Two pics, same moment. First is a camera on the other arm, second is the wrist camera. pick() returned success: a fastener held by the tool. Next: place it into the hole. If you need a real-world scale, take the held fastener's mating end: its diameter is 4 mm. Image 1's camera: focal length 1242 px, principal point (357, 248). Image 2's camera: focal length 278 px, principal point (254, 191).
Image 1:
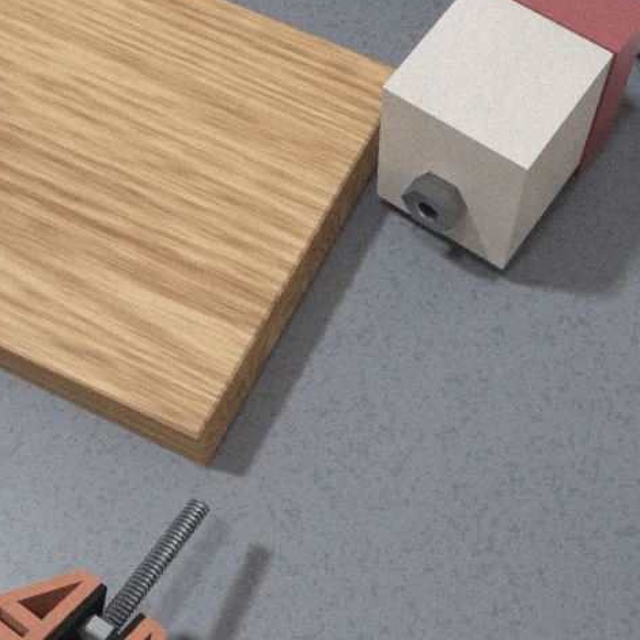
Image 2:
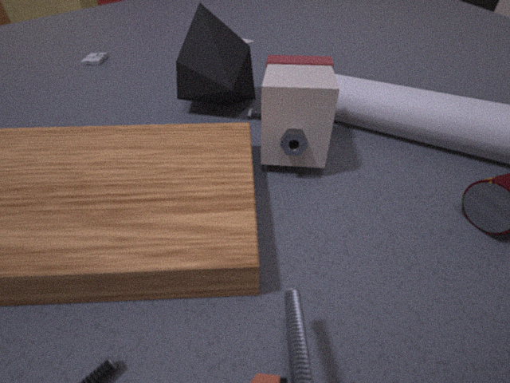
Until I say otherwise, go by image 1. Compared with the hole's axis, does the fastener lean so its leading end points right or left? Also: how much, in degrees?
0 degrees
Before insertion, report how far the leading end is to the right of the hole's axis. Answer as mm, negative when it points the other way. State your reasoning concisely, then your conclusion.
Leading end at (200, 504), hole at (427, 212)
Gap along the axis ≈ 70.0 mm
Pushed straight in, it lands at (427, 212)
Its miss has a component of 0.2 px left
Scale that way ≈ 5.22 px/mm
Offset = 0.2 / 5.22 = 0.0 mm
So: 0.0
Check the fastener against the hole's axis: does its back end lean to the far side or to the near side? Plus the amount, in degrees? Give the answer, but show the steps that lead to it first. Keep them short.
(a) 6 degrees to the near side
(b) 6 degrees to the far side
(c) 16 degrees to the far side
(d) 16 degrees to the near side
If it were straight, the fastener would be seen about 80° from end-on
It's seen about 64° from end-on
Its back end leans 80 - 64 = 16° to the near side, so its leading end points to the far side
So: d
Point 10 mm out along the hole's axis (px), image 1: (398, 249)
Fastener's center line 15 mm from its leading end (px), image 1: (148, 573)
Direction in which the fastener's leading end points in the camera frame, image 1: [0.49, -0.61, 0.63]
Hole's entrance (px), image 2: (293, 145)
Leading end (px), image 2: (292, 293)
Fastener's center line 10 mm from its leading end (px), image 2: (295, 329)
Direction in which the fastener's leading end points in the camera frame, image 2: [0.04, -0.42, 0.91]
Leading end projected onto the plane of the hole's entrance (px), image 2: (293, 145)
